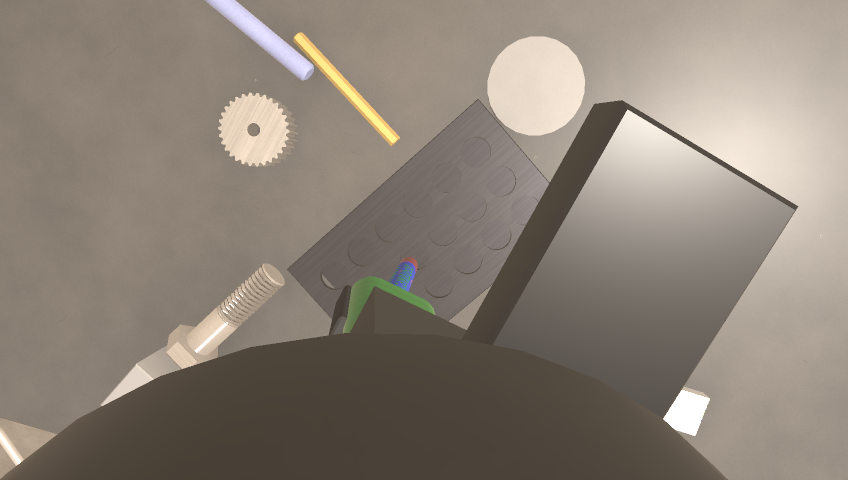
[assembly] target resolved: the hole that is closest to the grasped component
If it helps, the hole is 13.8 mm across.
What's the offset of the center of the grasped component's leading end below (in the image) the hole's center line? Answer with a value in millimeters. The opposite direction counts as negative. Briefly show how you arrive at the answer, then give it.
Leading end at (408, 265), hole at (414, 255)
Gap along the axis ≈ 2.7 mm
Pushed straight in, it lands at (409, 264)
Its miss has a component of 8.5 px toward the bottom of the picture
Scale that way ≈ 2.12 px/mm
Offset = 8.5 / 2.12 = 4.0 mm
So: 4.0
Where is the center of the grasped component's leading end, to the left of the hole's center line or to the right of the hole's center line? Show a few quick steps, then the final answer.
Leading end at (408, 265), hole at (414, 255)
Gap along the axis ≈ 2.7 mm
Pushed straight in, it lands at (409, 264)
Its miss has a component of 5.1 px to the left
Scale that way ≈ 2.14 px/mm
Offset = 5.1 / 2.14 = 2.4 mm
So: Left
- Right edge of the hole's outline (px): (429, 255)
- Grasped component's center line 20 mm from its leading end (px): (405, 273)
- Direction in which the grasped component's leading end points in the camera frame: [0.05, -0.12, 0.99]
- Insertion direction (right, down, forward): [0.05, -0.12, 0.99]
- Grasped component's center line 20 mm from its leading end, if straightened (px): (405, 273)
